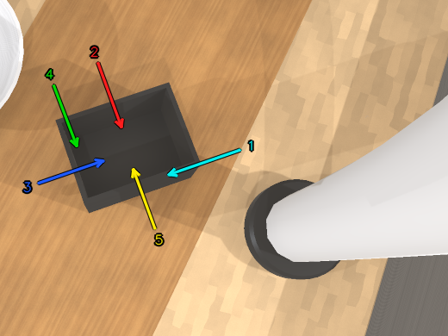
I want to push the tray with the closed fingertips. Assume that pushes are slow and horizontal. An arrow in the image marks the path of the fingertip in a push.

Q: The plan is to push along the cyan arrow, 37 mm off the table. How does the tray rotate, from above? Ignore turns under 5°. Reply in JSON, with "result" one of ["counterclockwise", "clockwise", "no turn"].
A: {"result": "clockwise"}
